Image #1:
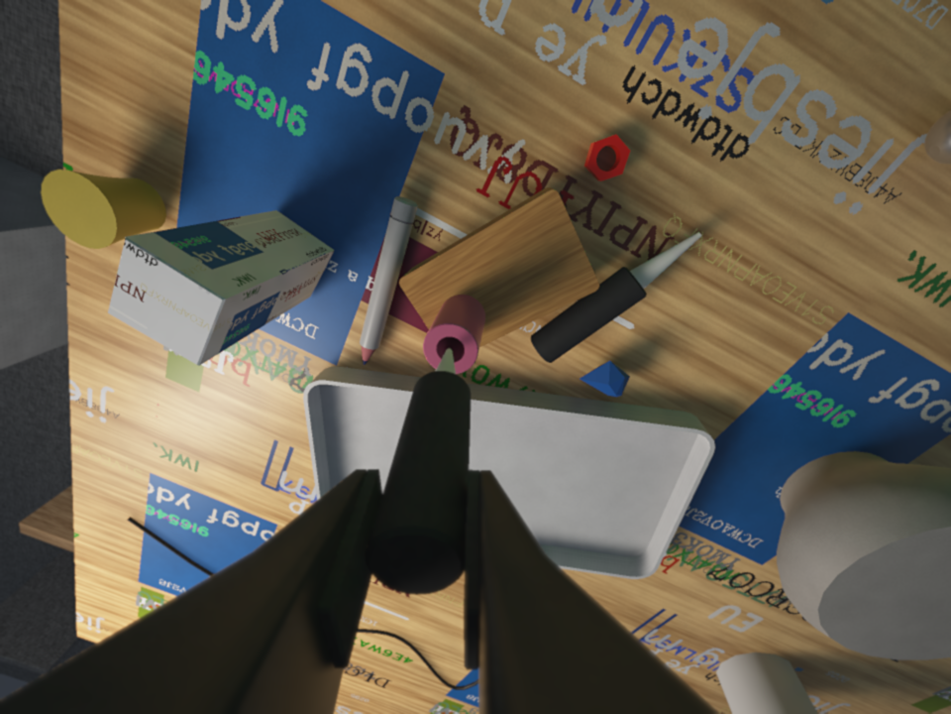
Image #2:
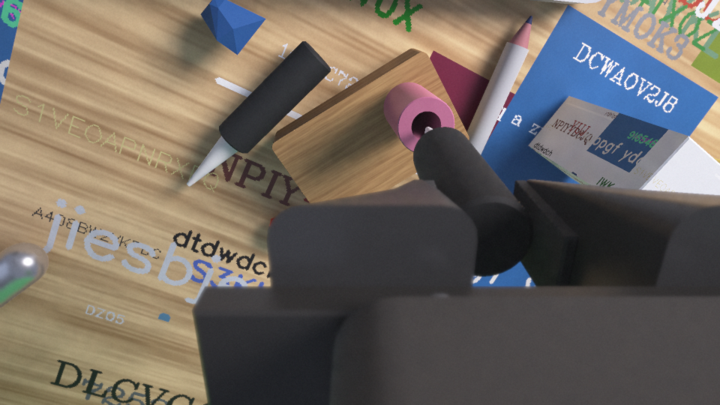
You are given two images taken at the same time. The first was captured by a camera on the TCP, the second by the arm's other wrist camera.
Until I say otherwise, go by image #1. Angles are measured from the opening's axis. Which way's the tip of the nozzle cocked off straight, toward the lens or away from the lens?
Away

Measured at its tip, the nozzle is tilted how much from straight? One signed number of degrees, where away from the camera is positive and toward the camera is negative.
+2.2°

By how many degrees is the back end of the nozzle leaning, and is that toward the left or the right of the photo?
4.9°, toward the right.

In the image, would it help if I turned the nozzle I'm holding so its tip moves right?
Yes

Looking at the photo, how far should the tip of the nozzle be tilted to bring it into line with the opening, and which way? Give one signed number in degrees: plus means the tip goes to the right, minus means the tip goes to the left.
4.9°

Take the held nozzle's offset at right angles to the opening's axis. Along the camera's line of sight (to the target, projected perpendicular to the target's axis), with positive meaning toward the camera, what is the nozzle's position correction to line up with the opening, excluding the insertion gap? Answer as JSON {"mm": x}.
{"mm": -1}
